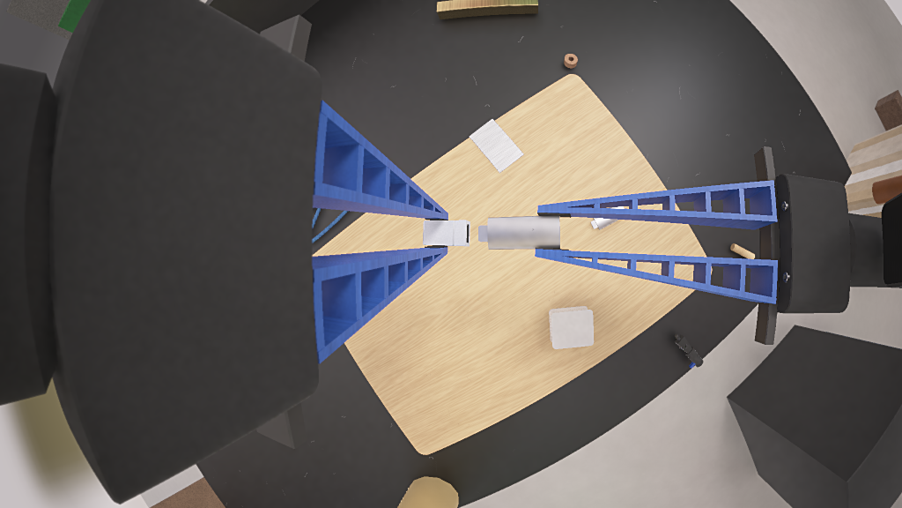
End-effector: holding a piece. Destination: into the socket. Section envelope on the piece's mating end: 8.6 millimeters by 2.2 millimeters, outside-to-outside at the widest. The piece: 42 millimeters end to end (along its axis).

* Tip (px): (478, 233)
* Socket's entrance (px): (467, 233)
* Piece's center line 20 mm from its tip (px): (516, 232)
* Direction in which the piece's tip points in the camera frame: [-0.95, 0.02, 0.32]
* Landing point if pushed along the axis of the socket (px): (468, 233)
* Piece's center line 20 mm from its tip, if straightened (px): (516, 234)
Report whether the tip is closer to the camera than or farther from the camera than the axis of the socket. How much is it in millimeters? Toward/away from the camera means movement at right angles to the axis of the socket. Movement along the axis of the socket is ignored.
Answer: 1.7 mm farther
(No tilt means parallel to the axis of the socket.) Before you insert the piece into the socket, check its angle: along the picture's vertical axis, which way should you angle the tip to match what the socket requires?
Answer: Up
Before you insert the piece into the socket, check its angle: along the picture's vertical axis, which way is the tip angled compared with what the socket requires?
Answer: Down
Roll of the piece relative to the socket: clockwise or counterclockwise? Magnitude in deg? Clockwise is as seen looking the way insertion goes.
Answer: Unclear from this view: probably between 5° clockwise and 24° counterclockwise. I'd look again from closer, or from another side.
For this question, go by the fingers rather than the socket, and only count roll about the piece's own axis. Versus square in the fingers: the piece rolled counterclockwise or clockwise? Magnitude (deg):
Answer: Hard to tell from this view: probably between 18° clockwise and 11° counterclockwise. I'd look again from closer, or from another side.
